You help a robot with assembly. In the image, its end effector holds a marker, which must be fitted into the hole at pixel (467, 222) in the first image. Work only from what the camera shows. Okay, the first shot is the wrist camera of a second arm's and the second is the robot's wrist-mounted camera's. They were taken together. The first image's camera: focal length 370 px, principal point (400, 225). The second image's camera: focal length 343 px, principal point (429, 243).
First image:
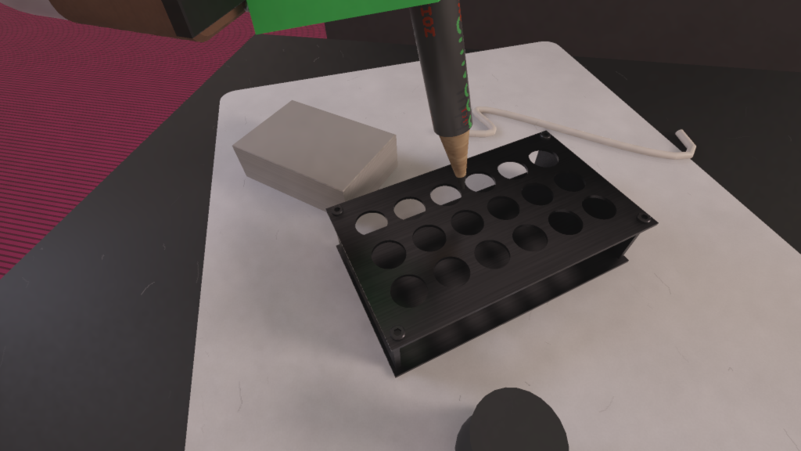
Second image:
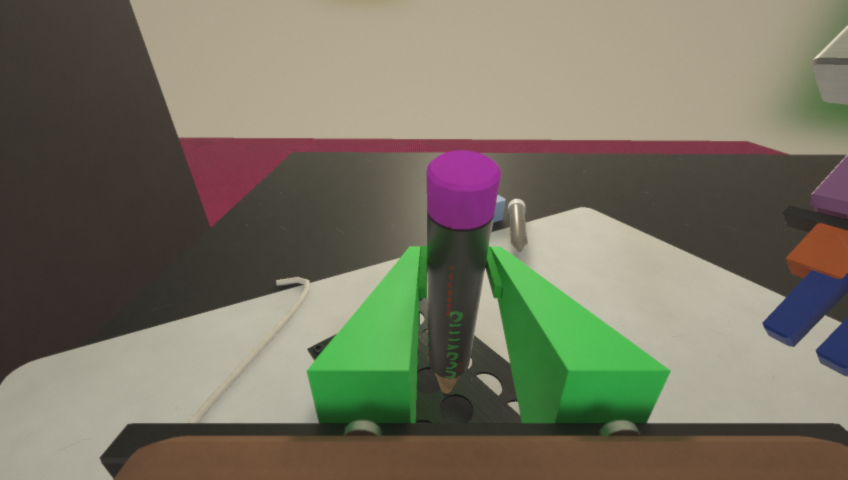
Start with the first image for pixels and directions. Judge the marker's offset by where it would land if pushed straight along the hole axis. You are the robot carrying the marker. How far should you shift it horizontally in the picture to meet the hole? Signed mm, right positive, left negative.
+5.1 mm
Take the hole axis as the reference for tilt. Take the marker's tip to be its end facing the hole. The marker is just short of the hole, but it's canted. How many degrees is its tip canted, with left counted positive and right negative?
-12.3°
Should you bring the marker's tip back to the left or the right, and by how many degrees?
The left, 12.3°
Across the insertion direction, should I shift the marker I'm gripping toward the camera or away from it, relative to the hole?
I should shift it toward the camera.
